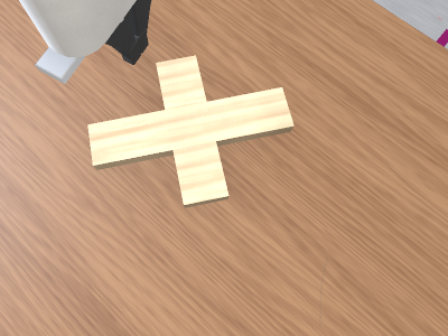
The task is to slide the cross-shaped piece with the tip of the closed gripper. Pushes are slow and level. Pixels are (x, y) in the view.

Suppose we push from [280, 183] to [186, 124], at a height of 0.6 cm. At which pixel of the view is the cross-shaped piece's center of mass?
[190, 128]

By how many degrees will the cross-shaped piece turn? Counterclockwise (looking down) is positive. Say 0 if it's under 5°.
0
